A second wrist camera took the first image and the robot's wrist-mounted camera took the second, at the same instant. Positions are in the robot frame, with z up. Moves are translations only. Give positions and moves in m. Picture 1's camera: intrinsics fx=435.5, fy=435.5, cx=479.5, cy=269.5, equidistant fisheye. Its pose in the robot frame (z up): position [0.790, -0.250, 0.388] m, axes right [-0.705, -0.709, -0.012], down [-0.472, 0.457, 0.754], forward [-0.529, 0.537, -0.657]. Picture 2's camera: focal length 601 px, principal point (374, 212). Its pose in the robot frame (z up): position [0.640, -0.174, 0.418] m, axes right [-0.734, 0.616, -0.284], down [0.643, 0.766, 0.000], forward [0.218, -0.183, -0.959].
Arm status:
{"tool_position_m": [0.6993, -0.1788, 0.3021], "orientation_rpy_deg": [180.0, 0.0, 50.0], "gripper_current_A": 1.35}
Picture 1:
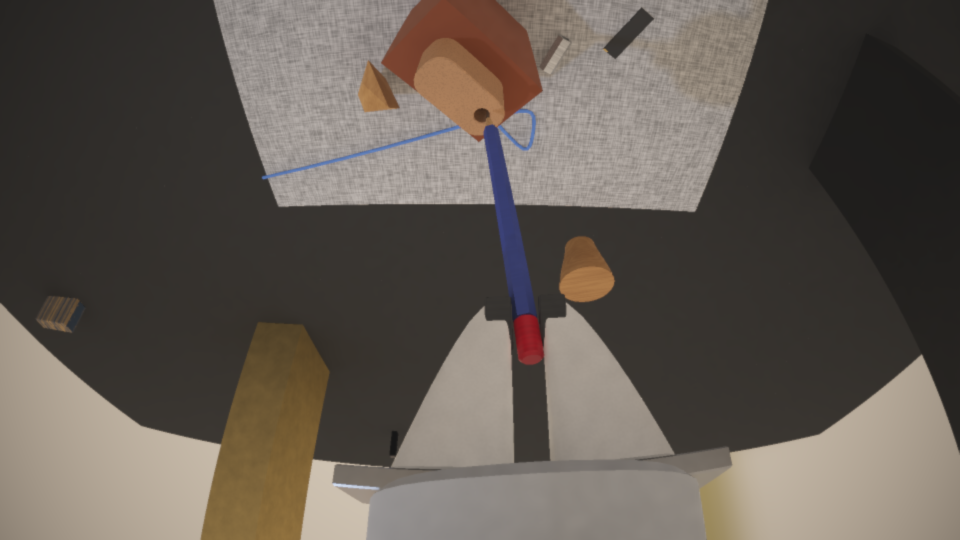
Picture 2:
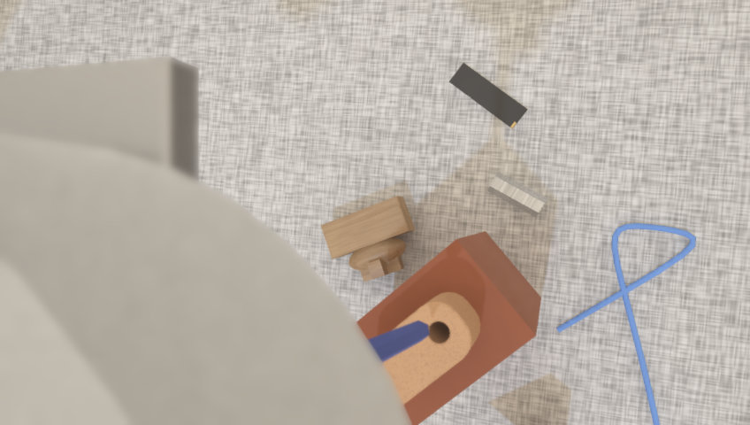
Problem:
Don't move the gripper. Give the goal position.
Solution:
[0.6993, -0.1788, 0.3021]
